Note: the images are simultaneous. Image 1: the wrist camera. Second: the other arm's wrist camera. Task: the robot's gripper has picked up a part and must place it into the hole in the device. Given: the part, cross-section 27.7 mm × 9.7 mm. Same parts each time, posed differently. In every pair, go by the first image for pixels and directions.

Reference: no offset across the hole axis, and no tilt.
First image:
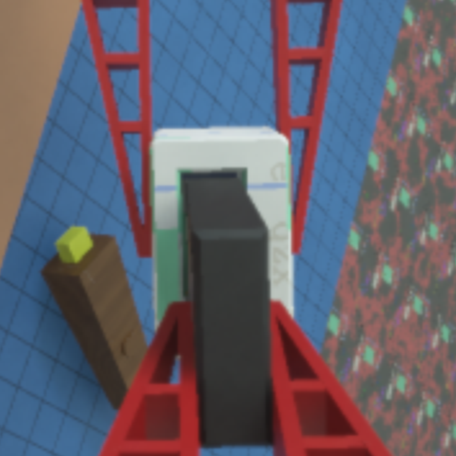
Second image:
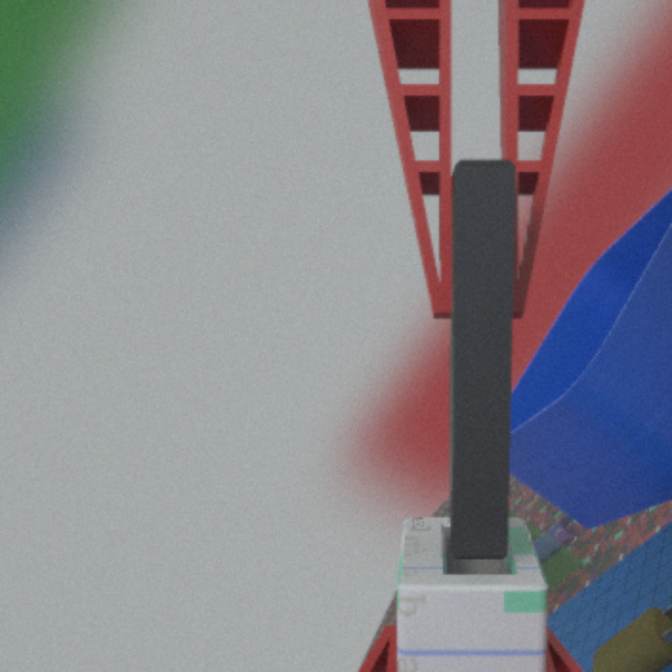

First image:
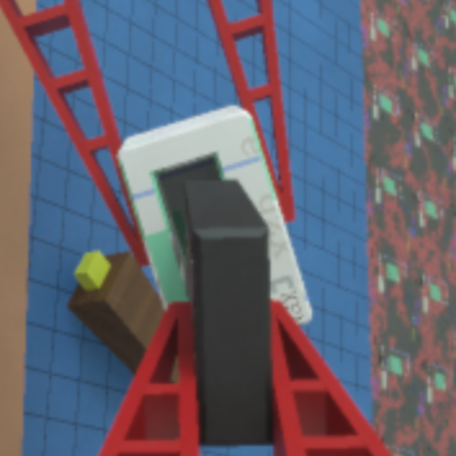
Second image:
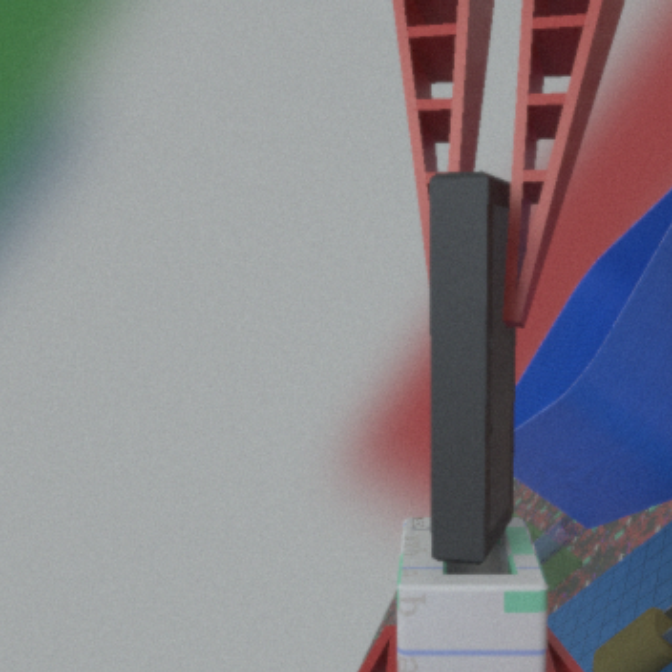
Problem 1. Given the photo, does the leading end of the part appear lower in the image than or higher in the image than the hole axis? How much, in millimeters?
Lower, 2.3 mm
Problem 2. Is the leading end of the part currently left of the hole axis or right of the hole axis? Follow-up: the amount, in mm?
Right, 0.8 mm
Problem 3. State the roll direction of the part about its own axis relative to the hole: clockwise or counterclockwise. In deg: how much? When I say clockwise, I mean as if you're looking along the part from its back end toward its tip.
Clockwise, 16°
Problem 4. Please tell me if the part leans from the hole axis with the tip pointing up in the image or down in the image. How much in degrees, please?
0°
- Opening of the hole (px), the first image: (208, 242)
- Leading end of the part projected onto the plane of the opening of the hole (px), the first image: (212, 255)

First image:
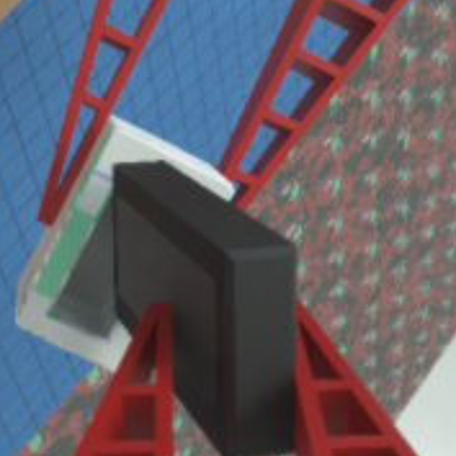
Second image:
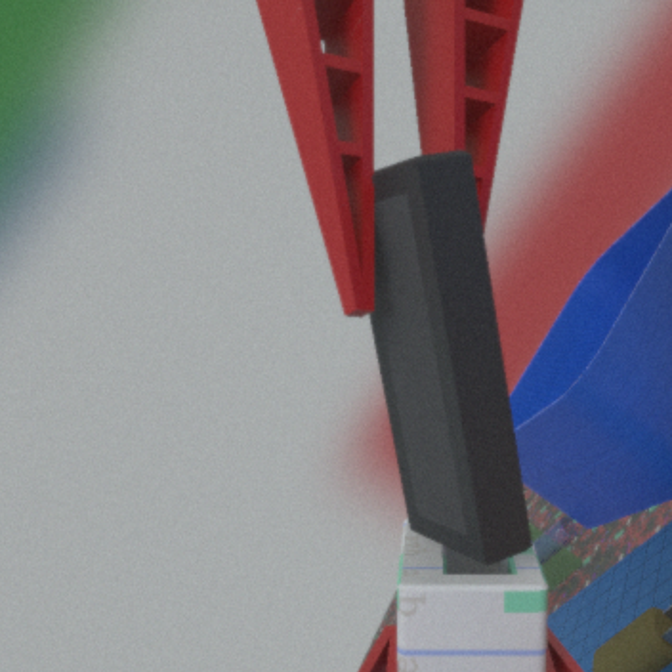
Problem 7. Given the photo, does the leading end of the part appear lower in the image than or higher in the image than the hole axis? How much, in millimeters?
Higher, 3.9 mm
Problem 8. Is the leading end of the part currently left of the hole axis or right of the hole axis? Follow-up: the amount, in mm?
Right, 3.9 mm
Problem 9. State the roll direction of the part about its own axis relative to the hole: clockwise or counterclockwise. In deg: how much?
Counterclockwise, 29°
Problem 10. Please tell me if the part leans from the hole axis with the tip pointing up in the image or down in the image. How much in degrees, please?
Up, 3°
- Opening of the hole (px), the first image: (115, 255)
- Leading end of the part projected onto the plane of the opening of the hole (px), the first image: (136, 233)

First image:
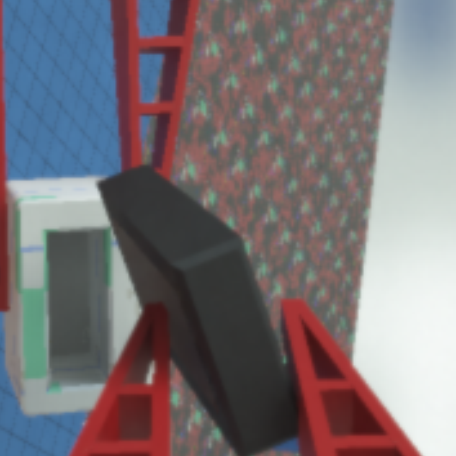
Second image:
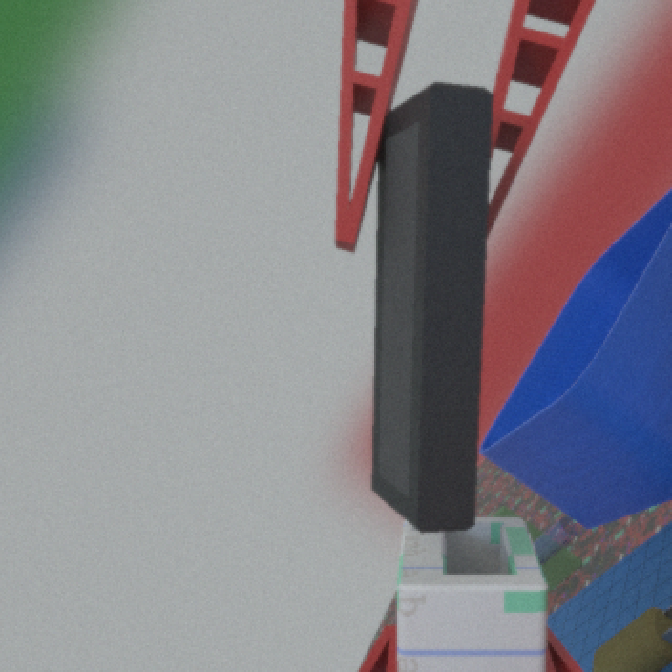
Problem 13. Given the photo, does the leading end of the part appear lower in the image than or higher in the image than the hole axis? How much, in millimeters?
Higher, 14.2 mm
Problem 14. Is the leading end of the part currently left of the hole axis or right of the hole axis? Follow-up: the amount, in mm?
Right, 10.3 mm
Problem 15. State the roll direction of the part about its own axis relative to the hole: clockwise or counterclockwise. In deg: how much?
Counterclockwise, 19°
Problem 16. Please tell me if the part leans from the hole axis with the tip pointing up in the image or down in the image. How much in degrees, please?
Up, 2°
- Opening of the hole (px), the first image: (79, 309)
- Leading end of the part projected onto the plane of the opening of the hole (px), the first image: (132, 232)

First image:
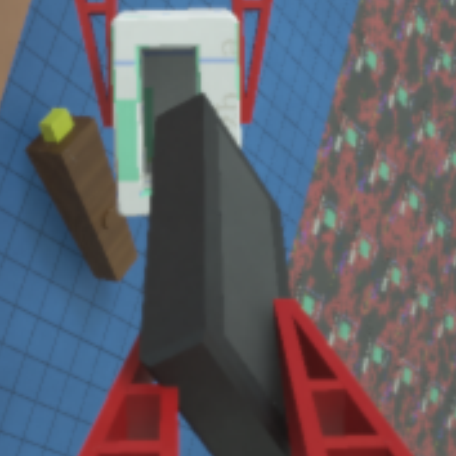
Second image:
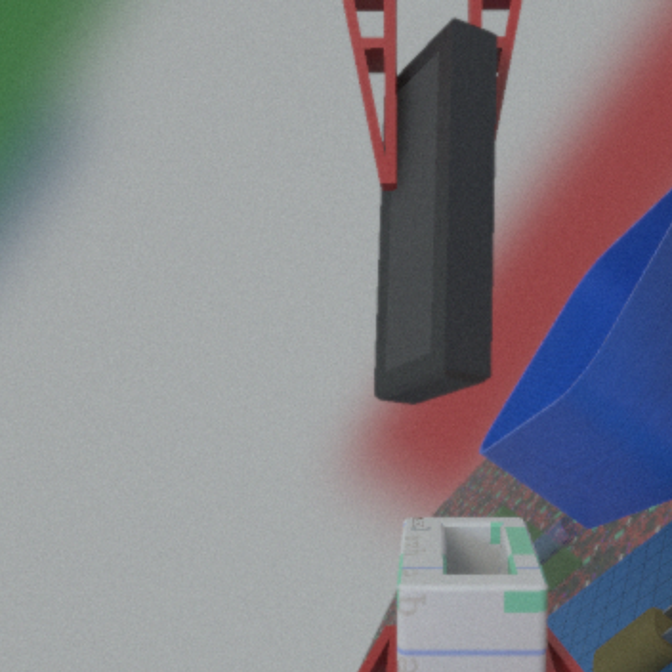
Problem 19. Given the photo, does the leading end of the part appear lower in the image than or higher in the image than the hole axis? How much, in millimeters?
Lower, 3.4 mm
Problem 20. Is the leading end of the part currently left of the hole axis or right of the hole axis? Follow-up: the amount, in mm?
Right, 9.1 mm
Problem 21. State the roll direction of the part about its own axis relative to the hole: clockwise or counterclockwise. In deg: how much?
Counterclockwise, 29°
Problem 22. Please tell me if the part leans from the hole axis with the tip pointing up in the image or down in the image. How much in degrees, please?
Up, 20°
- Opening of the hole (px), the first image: (169, 120)
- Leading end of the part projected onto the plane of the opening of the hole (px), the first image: (213, 137)
